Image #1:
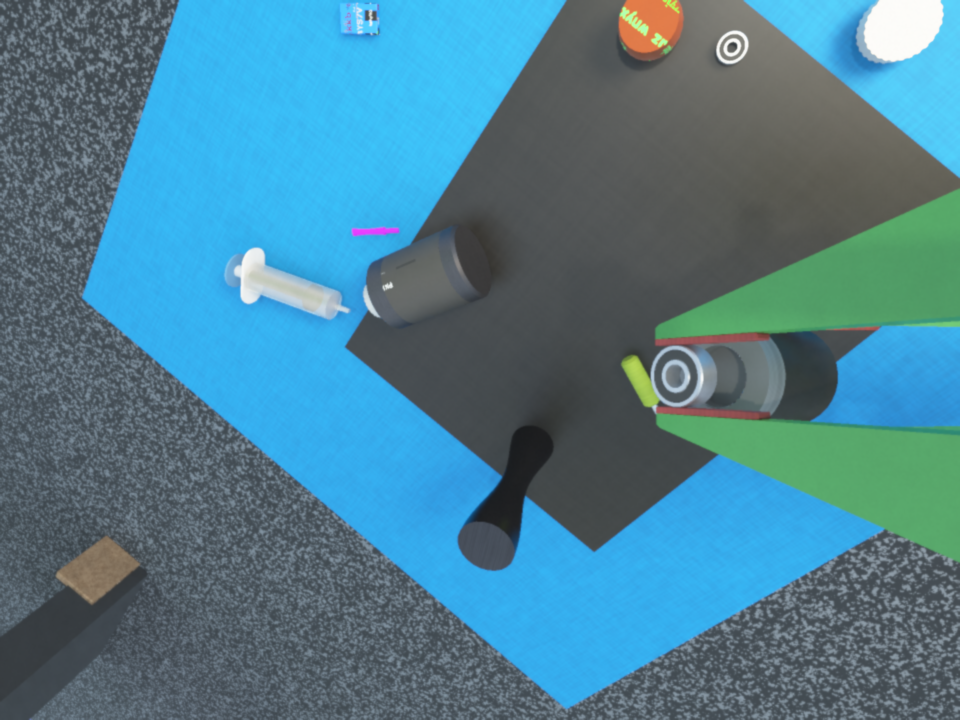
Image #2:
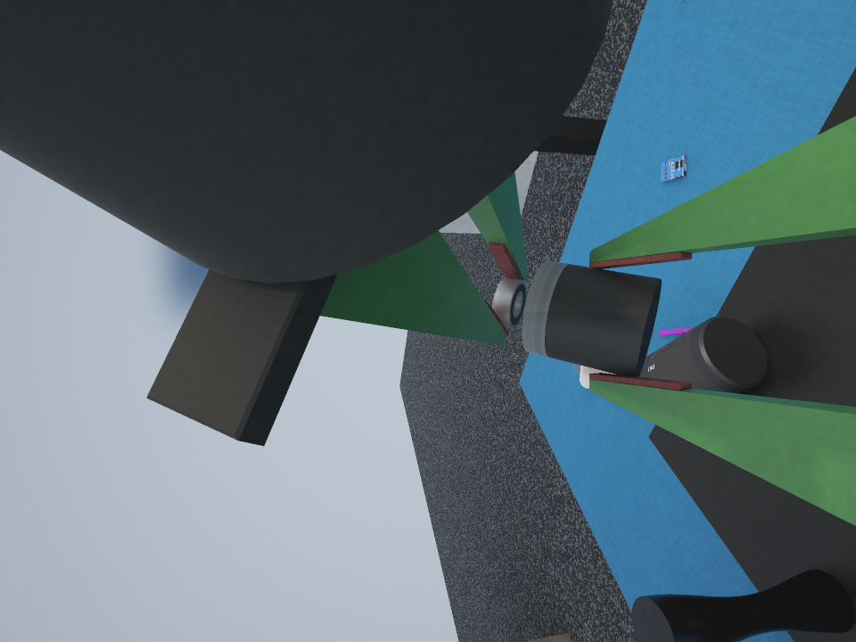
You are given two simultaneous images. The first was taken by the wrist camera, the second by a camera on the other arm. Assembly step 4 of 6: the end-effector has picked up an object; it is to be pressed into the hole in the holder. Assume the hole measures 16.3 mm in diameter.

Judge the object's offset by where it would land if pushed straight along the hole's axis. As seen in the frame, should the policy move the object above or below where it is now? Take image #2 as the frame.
Above

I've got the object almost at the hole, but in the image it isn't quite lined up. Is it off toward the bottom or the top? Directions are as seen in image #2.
bottom

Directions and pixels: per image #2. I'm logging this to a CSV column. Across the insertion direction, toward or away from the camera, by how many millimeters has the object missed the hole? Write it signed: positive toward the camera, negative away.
-2
